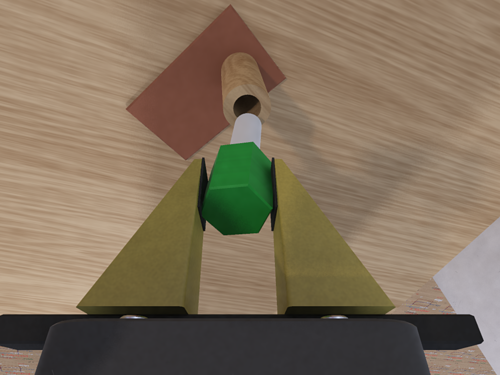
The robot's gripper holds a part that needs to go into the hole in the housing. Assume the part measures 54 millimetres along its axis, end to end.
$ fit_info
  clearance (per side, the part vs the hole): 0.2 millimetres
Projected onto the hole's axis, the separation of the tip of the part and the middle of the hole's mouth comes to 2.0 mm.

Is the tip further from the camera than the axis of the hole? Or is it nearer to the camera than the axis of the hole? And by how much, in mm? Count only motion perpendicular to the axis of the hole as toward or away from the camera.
further, 6 mm
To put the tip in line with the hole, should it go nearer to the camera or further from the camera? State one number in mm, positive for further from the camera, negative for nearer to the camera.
-6
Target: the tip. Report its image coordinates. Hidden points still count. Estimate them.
(248, 124)
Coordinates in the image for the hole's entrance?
(247, 108)
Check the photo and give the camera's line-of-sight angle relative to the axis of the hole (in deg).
24°
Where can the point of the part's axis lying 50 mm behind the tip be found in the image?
(236, 202)
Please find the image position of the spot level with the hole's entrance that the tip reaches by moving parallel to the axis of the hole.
(247, 122)
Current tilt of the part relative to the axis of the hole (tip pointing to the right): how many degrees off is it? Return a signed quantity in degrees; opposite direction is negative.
9
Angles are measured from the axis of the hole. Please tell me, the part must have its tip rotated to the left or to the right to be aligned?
To the left.
